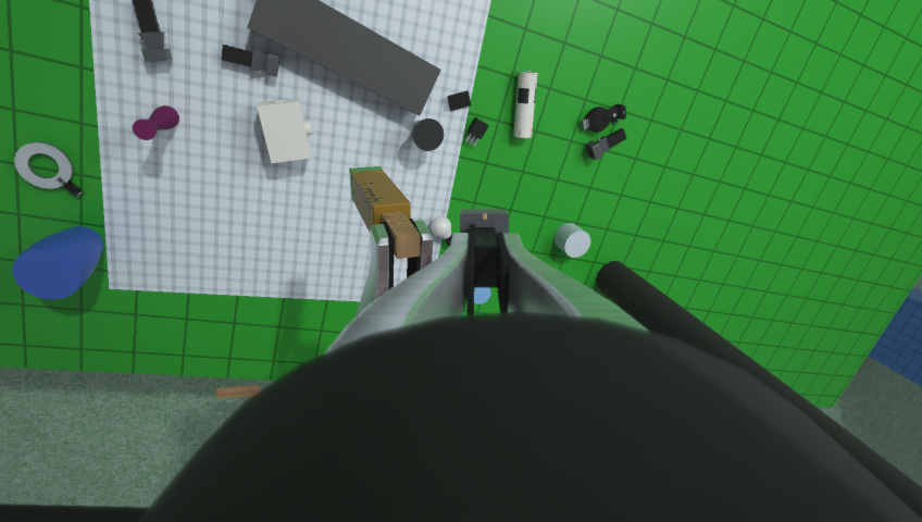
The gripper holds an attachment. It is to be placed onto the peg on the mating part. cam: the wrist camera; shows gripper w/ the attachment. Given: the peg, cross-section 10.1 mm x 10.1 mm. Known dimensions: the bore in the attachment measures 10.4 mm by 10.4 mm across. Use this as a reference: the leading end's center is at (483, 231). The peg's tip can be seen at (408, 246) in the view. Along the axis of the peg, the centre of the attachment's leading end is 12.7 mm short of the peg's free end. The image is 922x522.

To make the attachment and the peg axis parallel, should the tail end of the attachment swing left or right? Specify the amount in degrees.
right, 22°
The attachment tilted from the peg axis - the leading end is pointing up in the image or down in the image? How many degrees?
down, 9°
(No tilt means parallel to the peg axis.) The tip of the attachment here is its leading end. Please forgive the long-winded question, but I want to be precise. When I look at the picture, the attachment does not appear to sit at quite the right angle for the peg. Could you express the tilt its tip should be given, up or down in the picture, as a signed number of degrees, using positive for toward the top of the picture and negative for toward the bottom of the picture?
+9°
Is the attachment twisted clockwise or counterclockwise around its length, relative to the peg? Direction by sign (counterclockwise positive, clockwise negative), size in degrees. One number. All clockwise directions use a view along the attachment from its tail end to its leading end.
0
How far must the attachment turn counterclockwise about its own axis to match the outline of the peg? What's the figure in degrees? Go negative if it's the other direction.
0
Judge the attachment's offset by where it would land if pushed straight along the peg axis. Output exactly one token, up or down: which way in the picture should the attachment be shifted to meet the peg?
down
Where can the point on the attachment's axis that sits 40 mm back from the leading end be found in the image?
(485, 259)
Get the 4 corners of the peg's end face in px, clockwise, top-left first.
(396, 236), (420, 233), (420, 256), (396, 259)
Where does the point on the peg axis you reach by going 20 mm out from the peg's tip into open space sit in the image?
(421, 266)
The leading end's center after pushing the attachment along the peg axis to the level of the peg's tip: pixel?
(472, 221)
